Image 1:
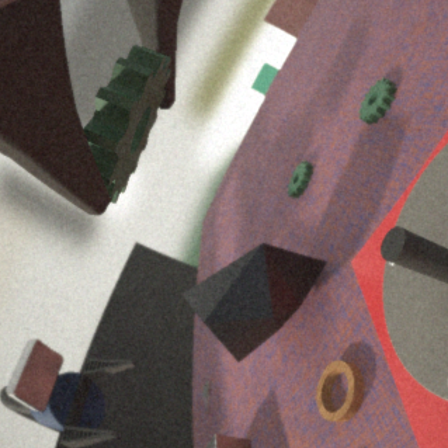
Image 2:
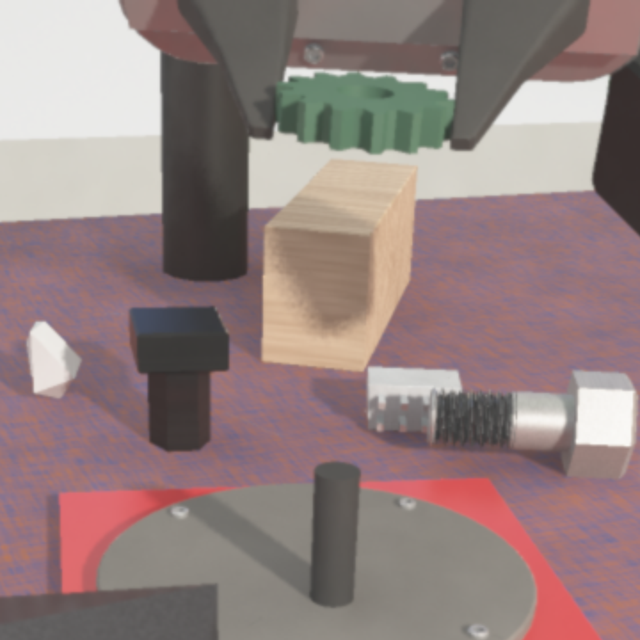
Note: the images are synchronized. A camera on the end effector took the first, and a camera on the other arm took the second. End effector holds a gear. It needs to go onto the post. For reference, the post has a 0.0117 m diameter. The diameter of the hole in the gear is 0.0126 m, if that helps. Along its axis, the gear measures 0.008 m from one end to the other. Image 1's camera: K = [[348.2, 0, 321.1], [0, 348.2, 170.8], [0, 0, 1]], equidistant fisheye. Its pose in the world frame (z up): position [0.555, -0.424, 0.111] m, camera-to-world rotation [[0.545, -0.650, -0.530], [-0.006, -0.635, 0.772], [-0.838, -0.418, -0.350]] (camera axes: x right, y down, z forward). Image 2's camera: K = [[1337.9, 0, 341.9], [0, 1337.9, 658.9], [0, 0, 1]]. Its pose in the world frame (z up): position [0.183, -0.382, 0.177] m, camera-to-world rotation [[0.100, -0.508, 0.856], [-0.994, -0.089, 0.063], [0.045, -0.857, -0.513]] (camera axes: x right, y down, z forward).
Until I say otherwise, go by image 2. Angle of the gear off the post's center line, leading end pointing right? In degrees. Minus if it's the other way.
-2
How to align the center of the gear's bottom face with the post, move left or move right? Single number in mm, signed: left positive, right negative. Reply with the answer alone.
2.1
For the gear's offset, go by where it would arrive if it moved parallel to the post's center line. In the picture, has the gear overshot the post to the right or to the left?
It has overshot to the right.
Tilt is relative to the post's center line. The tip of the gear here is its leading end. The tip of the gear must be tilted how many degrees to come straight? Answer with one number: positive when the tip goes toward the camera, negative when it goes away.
+4°
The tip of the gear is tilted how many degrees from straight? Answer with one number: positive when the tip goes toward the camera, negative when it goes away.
-4°
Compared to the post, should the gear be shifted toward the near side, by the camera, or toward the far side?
Toward the near side, 0.8 mm.
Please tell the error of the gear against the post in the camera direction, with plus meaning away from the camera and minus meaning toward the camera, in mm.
+0.8 mm
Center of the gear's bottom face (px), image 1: (140, 130)
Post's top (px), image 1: (392, 243)
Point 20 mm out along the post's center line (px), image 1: (341, 221)
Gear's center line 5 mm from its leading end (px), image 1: (123, 123)
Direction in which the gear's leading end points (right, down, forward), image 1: [0.87, 0.35, 0.34]
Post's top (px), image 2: (337, 470)
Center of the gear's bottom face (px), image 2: (362, 130)
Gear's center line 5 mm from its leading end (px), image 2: (364, 107)
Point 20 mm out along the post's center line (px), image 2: (341, 394)
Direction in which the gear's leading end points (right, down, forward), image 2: [-0.07, 0.82, 0.57]
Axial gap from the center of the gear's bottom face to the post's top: 80.6 mm
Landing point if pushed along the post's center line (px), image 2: (345, 469)
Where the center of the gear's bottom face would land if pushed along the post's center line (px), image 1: (395, 246)
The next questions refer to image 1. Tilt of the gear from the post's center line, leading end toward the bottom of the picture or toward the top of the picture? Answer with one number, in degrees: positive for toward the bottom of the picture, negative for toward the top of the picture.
-4
